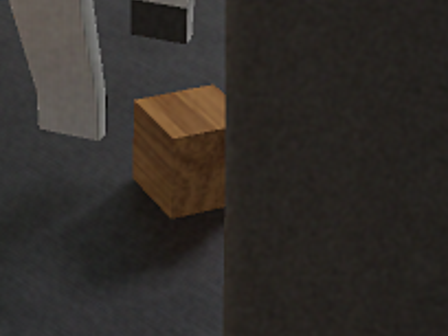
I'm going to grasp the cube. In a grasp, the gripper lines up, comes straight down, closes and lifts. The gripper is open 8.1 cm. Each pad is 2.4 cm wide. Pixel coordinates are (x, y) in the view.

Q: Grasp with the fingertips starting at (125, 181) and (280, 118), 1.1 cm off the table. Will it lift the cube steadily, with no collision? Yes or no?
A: Yes
